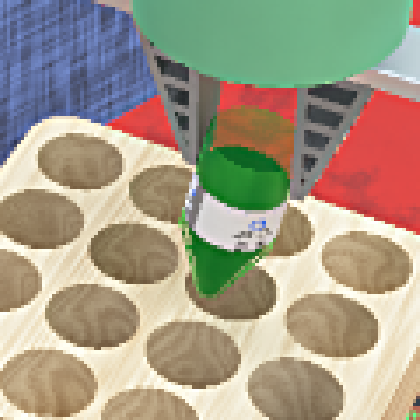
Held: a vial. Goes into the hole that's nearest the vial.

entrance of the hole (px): (232,288)
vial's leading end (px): (207,290)
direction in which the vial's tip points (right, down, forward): [-0.12, 0.72, 0.68]
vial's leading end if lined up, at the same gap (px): (233,281)
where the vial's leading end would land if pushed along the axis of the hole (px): (206,297)
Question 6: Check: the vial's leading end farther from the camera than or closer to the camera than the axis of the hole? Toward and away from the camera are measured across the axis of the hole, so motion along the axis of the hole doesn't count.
closer
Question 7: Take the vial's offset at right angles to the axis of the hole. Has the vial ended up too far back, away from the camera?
No
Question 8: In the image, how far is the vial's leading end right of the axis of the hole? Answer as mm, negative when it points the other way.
-6.3
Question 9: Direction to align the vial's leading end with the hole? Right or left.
right
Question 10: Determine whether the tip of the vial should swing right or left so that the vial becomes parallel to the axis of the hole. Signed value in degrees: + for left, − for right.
-5.6
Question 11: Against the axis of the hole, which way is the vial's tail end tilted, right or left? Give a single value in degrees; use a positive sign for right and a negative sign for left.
5.6
